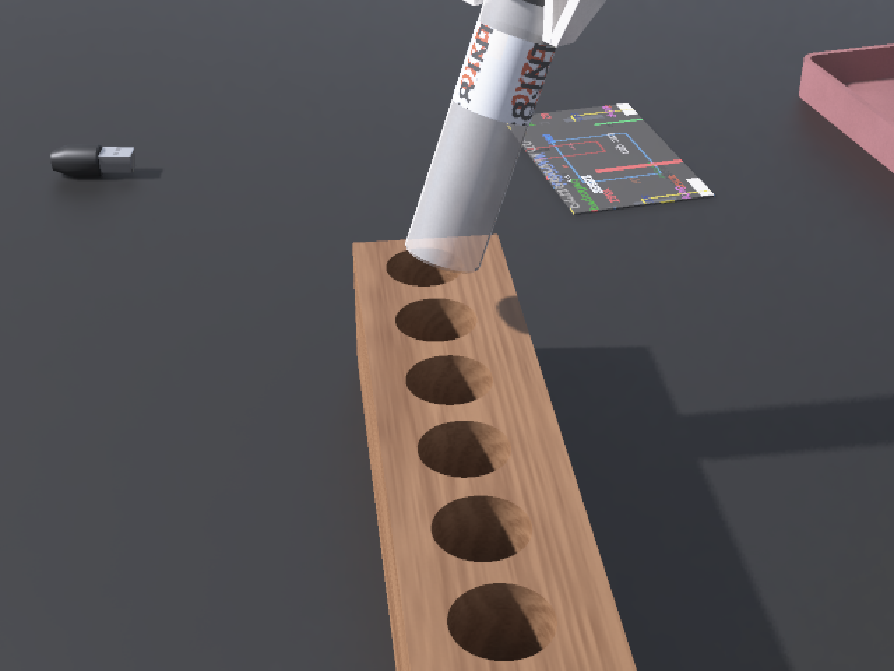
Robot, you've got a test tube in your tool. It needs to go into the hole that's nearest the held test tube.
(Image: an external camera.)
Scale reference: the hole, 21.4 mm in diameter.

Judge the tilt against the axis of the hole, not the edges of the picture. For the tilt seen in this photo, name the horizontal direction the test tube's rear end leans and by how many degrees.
Right, 18°
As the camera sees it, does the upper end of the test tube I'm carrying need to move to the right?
No
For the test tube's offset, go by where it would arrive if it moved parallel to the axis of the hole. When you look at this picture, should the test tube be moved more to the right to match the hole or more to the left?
left
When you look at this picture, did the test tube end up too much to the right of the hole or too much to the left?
right
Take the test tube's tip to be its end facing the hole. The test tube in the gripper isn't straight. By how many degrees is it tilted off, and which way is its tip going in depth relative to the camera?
13°, tip toward the camera
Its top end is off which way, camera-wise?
Away from the camera.
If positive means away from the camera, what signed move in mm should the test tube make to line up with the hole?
-1.7 mm
